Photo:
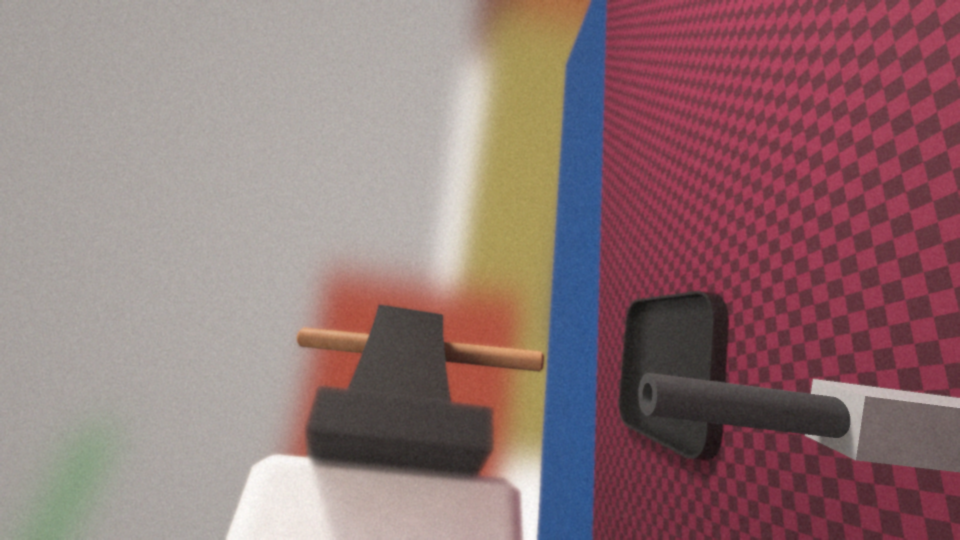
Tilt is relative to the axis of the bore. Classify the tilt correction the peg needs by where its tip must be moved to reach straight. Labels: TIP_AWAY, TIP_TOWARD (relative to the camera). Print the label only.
TIP_AWAY
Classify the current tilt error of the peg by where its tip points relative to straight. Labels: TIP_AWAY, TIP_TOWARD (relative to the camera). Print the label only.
TIP_TOWARD
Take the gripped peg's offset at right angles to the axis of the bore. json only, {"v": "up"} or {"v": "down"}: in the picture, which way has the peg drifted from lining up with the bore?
{"v": "up"}
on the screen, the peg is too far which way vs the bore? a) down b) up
b
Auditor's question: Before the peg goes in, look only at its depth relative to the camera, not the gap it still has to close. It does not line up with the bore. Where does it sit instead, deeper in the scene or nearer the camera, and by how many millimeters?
Deeper in the scene, 4.3 mm
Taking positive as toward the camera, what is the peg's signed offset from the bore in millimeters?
-4.3 mm
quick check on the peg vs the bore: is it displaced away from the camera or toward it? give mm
away from the camera, 4.3 mm
